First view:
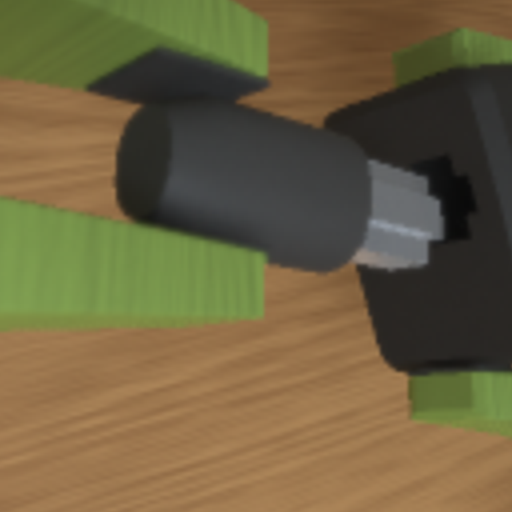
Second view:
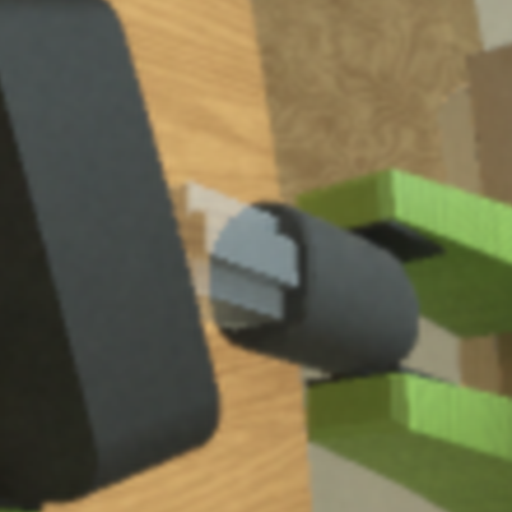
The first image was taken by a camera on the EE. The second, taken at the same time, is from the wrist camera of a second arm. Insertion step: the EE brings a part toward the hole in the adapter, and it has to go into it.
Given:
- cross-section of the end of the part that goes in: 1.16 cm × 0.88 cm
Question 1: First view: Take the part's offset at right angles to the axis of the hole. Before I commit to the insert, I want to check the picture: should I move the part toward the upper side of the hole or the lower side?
Move it toward the upper side in the picture.

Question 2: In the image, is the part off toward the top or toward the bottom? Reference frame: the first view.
Bottom

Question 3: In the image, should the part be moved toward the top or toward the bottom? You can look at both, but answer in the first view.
Top

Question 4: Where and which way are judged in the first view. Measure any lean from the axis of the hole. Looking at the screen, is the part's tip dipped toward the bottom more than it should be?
Yes

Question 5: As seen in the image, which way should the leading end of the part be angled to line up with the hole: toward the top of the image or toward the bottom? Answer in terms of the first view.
top

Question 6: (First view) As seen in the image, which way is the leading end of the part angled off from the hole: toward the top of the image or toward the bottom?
bottom
